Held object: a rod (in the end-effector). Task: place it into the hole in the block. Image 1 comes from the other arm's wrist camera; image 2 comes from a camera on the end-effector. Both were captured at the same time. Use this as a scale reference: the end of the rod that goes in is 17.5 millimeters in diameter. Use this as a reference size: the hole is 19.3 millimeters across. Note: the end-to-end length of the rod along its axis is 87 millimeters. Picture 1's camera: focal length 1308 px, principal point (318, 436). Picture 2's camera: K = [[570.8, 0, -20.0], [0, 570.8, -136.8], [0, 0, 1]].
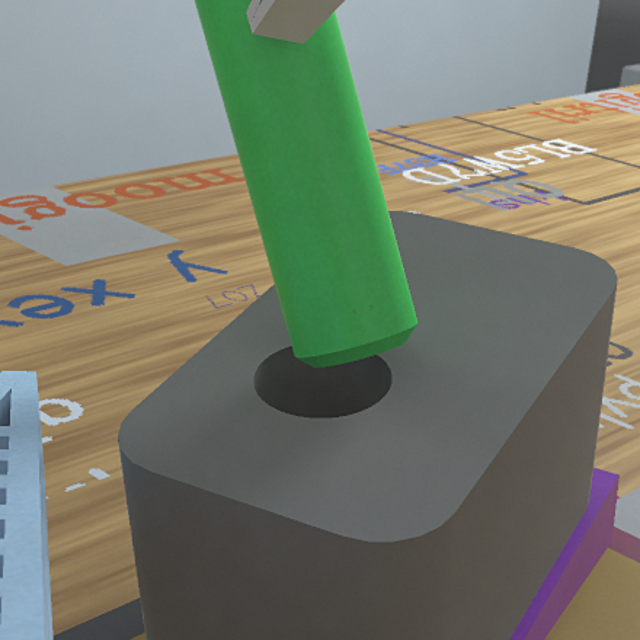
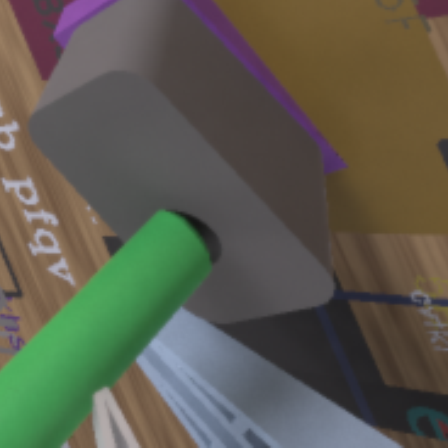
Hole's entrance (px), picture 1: (322, 378)

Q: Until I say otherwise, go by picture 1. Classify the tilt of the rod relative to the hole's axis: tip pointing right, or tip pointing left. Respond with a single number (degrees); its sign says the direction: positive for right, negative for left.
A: 15
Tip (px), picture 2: (186, 237)
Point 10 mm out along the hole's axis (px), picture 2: (179, 271)
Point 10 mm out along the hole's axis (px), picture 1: (321, 316)
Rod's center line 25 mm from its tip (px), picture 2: (124, 304)
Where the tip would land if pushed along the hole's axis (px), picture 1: (360, 374)
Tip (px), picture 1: (359, 353)
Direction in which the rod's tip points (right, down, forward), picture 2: [0.80, -0.36, 0.48]
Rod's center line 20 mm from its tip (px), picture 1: (321, 211)
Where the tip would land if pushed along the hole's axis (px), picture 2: (188, 225)

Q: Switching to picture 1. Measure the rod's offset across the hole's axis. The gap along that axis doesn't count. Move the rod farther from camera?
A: No

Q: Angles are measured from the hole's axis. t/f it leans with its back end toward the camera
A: false

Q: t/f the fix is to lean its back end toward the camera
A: true

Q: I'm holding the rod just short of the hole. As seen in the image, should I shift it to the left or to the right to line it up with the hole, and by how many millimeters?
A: To the left, 5.2 mm

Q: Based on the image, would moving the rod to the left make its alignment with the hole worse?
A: No
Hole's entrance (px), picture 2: (184, 238)
